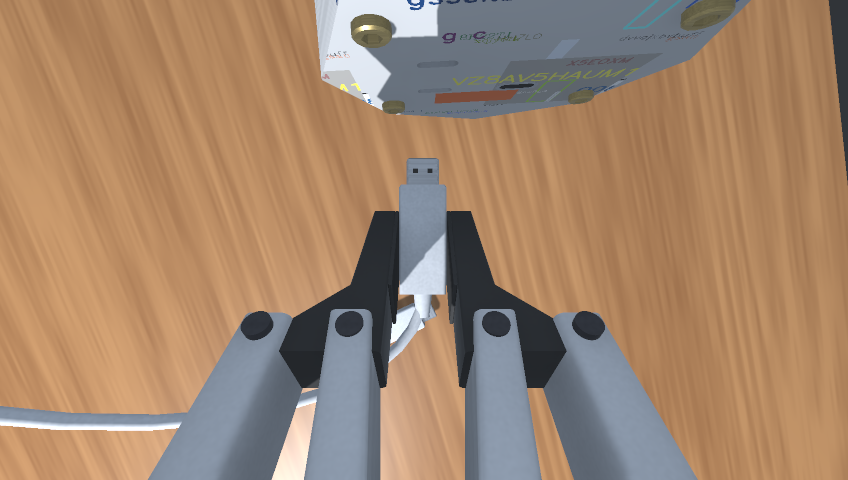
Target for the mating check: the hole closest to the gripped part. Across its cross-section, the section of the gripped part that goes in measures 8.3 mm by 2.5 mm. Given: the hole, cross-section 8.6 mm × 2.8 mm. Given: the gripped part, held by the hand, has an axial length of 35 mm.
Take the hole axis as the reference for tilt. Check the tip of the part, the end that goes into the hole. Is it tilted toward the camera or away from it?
Away from it
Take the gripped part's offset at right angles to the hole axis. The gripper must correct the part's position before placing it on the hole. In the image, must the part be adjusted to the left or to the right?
To the right
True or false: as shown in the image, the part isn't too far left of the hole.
False
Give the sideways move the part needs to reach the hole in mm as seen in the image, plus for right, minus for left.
+4 mm
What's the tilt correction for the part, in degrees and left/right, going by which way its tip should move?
3° left
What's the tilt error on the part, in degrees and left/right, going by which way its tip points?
3° right
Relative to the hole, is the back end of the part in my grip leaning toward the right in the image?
No
